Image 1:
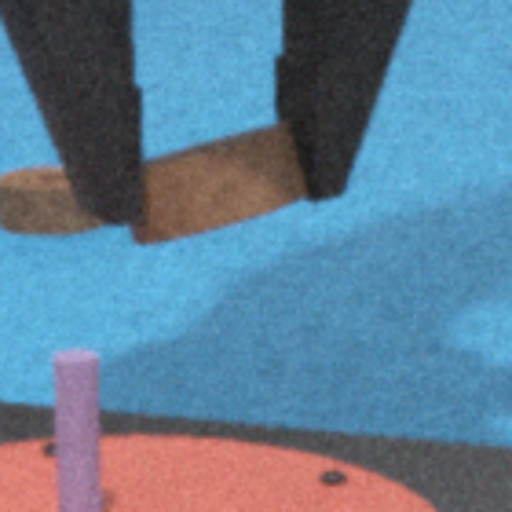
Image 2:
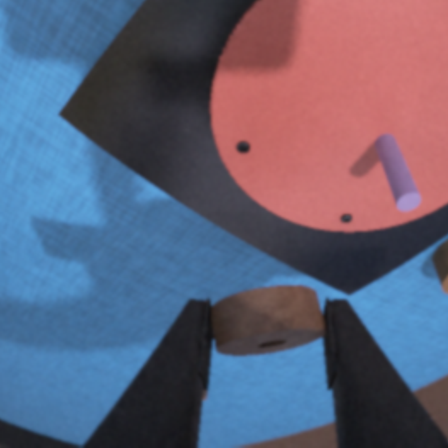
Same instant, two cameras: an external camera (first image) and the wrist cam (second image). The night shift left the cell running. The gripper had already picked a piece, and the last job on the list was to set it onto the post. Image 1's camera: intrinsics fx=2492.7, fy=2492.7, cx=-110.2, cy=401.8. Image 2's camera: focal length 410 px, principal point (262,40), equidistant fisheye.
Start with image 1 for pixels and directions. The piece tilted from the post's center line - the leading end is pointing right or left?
right
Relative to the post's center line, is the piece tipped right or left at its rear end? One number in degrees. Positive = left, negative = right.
+15
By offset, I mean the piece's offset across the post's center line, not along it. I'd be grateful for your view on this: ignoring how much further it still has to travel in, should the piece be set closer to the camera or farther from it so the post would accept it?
closer
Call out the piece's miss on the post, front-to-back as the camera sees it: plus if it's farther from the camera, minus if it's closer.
+38 mm
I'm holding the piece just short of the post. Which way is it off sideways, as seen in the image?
Right.
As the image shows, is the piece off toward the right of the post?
Yes
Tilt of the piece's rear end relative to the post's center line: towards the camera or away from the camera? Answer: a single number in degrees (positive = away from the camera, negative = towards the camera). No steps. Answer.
+8
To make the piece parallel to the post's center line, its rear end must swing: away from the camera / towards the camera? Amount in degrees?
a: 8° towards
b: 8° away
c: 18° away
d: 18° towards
a
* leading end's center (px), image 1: (219,220)
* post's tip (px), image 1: (75,355)
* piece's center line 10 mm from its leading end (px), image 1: (202,157)
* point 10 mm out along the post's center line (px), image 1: (73,287)
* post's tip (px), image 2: (408,202)
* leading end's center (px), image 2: (264,303)
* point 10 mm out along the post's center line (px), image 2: (420,232)
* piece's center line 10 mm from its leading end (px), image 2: (271,338)
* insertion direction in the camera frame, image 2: [0.01, -0.38, 0.93]
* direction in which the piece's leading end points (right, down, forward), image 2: [-0.17, -0.57, 0.80]
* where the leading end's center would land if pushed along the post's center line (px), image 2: (264,273)
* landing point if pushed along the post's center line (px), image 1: (220,284)
